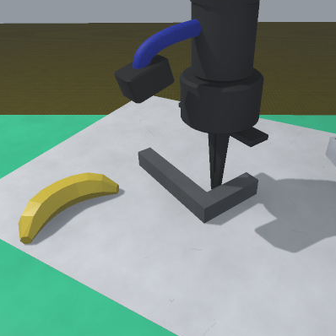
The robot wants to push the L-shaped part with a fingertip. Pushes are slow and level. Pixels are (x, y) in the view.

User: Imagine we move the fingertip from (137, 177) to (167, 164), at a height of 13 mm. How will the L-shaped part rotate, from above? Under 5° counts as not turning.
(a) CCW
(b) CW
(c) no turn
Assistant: b
